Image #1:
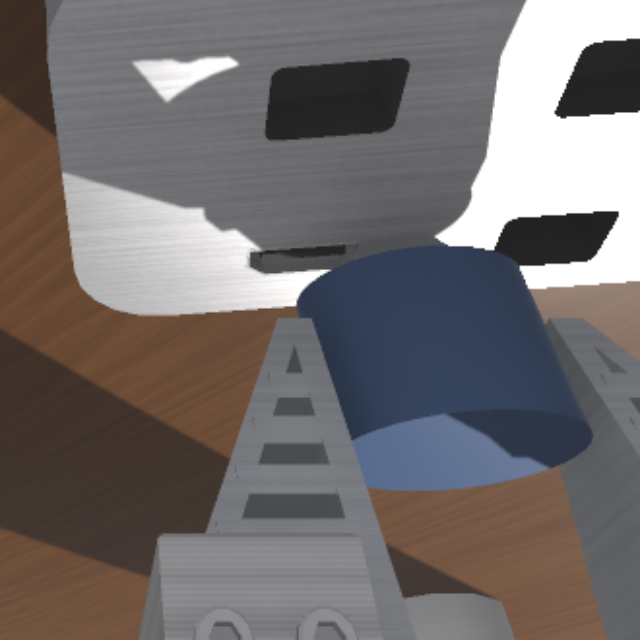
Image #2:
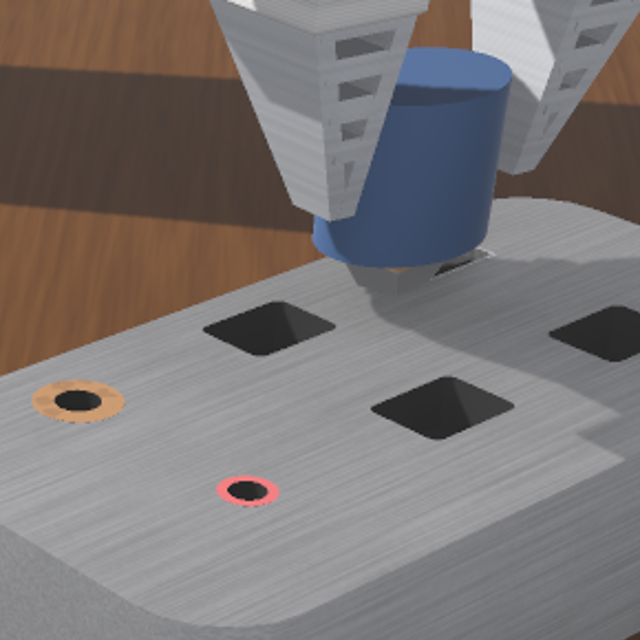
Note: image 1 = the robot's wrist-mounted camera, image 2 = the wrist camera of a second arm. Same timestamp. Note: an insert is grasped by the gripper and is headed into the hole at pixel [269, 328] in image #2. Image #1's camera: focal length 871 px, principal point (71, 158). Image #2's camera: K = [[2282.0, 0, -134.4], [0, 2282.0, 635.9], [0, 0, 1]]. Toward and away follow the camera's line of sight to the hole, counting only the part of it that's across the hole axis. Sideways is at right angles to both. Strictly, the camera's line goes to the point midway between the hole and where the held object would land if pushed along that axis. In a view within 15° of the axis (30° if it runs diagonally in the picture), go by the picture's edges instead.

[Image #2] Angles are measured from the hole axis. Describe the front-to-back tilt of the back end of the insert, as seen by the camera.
Leaning away from the camera
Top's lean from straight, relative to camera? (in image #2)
2° away from the camera.
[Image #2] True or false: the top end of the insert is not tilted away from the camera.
False
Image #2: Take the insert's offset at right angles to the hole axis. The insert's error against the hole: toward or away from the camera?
Away
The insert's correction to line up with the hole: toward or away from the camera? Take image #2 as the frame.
Toward
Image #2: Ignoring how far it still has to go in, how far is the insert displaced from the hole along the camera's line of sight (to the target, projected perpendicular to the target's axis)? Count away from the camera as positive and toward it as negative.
+15.0 mm
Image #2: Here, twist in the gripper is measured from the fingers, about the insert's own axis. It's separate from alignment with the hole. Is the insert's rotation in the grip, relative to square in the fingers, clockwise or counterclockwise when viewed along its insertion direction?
Counterclockwise
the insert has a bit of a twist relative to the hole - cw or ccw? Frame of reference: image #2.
ccw
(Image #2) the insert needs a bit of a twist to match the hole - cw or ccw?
cw
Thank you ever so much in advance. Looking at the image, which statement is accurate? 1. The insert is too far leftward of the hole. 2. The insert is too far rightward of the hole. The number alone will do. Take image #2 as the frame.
2
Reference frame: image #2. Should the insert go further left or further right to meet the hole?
left
